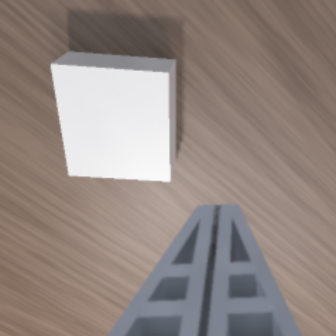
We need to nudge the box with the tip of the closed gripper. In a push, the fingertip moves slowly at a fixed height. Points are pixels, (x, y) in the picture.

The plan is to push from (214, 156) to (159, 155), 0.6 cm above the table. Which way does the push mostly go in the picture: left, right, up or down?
left

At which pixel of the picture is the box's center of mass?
(121, 118)

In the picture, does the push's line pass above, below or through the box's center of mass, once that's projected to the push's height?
Below it

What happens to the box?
It slides, and turns clockwise by about 15° (seen from above).
